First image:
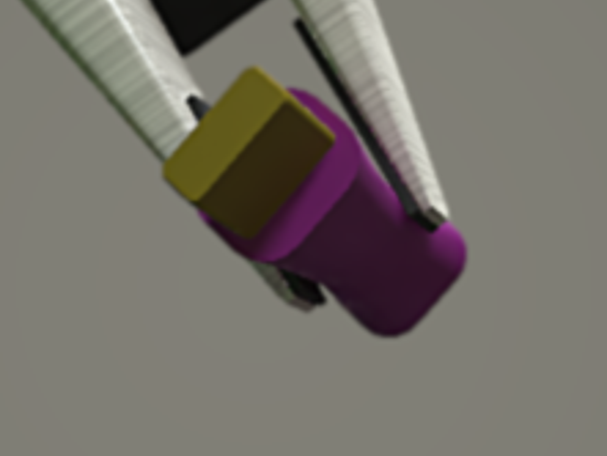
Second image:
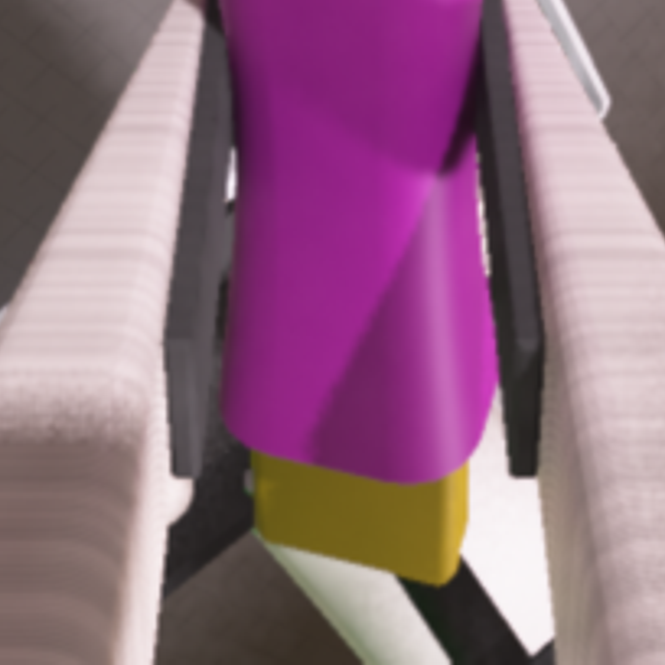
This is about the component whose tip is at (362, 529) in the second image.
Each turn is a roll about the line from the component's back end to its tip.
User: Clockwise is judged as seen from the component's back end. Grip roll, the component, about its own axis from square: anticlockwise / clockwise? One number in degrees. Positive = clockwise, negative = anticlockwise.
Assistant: +16
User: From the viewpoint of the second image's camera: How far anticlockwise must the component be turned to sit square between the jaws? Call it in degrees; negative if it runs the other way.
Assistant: +16
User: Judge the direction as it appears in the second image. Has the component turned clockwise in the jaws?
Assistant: Yes
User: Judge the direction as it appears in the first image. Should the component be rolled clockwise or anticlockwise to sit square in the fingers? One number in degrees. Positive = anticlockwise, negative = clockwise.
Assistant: -16
